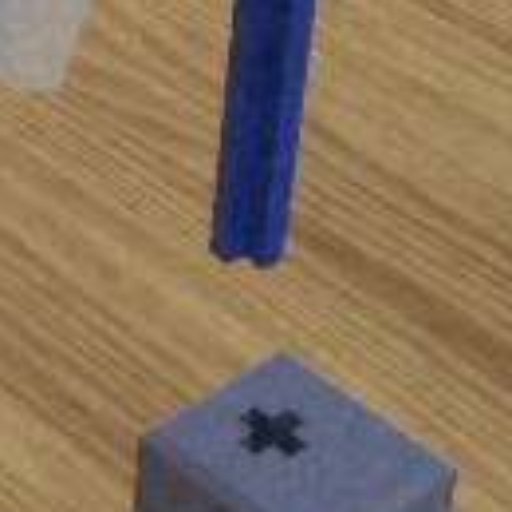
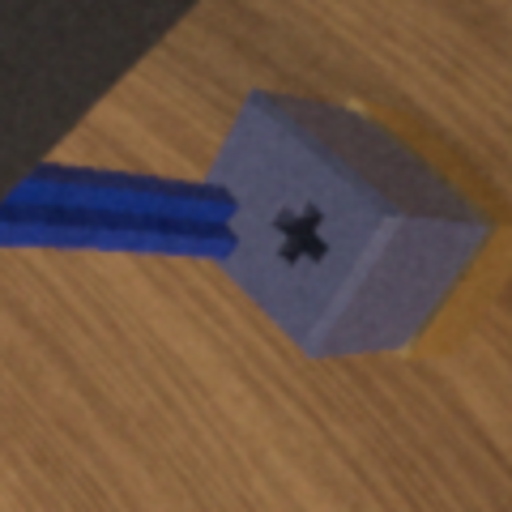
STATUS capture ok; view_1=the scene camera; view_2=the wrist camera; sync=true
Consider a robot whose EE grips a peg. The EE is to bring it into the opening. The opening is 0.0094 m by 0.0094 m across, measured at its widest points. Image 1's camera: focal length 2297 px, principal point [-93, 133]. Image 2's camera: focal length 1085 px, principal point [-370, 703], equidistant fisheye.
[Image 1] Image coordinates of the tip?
[247, 248]
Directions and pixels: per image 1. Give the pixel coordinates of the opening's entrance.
[271, 430]
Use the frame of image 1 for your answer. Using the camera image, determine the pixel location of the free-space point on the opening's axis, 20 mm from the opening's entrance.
[285, 308]
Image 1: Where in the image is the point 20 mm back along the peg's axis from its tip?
[261, 116]
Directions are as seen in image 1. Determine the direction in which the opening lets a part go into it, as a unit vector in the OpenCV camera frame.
[0.01, 0.81, 0.58]
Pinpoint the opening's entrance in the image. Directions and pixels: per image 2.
[299, 234]
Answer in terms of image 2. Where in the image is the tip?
[214, 222]
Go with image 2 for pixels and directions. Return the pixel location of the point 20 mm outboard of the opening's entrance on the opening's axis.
[222, 231]
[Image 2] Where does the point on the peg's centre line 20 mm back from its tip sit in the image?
[106, 211]
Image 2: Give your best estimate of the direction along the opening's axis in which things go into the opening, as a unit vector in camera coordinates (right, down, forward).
[0.90, -0.28, 0.34]
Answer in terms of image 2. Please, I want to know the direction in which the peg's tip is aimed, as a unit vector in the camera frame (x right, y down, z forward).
[0.91, -0.22, 0.35]
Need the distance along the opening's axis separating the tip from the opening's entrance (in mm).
29
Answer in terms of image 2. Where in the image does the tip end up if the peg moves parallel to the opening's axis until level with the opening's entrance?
[330, 227]
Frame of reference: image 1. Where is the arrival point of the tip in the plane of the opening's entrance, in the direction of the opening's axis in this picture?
[228, 429]
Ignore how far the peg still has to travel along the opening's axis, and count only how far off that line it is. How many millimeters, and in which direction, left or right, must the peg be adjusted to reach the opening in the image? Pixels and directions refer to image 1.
5 mm, right
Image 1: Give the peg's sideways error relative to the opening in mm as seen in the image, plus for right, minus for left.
-5 mm
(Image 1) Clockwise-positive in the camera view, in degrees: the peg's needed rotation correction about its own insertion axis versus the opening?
-9°
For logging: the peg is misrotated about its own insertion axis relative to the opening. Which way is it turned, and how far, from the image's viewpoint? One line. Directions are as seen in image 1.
clockwise 9 degrees
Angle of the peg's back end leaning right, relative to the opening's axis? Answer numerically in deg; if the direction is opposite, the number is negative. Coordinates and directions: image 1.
1
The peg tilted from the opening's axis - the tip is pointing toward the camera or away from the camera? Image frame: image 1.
away
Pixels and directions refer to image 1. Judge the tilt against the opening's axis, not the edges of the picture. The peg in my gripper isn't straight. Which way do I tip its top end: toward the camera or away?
Away from the camera.
